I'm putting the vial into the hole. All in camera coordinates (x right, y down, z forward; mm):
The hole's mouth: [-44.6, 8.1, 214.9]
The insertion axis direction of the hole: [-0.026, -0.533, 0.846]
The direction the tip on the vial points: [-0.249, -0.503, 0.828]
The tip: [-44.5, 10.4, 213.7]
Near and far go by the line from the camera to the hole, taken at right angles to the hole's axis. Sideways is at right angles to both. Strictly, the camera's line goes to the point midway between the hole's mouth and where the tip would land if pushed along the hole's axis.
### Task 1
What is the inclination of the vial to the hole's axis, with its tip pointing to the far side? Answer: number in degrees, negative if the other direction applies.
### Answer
5
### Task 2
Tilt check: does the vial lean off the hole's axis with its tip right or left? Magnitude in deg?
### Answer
left, 12°
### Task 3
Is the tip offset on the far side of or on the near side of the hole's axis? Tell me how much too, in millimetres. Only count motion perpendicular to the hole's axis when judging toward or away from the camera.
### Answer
far side, 1.2 mm
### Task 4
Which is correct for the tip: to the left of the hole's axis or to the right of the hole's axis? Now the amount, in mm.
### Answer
right, 0.4 mm
